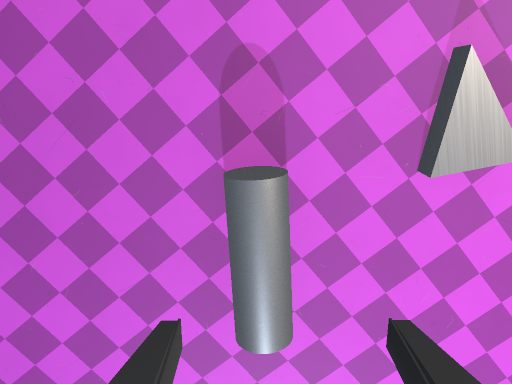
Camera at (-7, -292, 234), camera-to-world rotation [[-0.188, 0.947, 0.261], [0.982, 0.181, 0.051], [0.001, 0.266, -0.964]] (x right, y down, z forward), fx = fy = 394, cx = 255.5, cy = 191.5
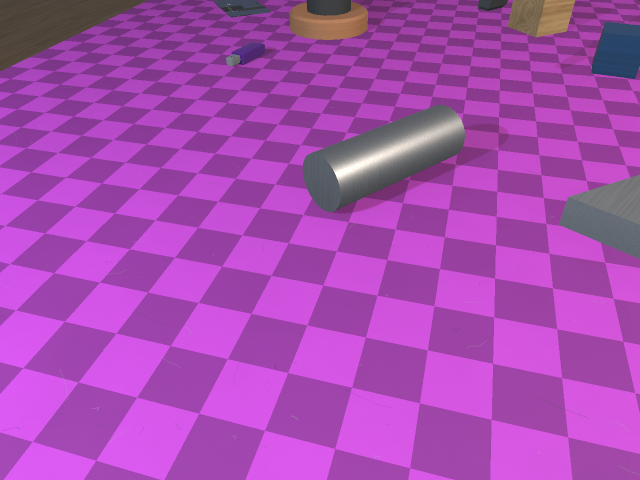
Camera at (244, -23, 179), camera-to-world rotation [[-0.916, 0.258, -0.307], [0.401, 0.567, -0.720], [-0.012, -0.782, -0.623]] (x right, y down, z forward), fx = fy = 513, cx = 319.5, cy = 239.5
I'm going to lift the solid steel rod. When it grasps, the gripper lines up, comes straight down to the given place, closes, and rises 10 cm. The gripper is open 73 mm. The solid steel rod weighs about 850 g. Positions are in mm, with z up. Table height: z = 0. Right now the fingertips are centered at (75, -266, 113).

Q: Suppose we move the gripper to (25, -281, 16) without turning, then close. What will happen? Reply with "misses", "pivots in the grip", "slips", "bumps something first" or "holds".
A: misses

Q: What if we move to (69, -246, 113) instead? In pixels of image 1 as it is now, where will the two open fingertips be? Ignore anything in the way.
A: (238, 326) and (444, 325)

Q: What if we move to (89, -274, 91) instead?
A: (167, 325) and (342, 325)

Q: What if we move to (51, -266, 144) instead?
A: (173, 326) and (450, 325)

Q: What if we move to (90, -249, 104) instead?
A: (222, 360) and (410, 359)

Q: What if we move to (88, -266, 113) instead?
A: (176, 364) and (377, 363)

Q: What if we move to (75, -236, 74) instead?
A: (261, 291) and (422, 291)

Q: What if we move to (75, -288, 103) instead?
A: (126, 306) and (320, 306)
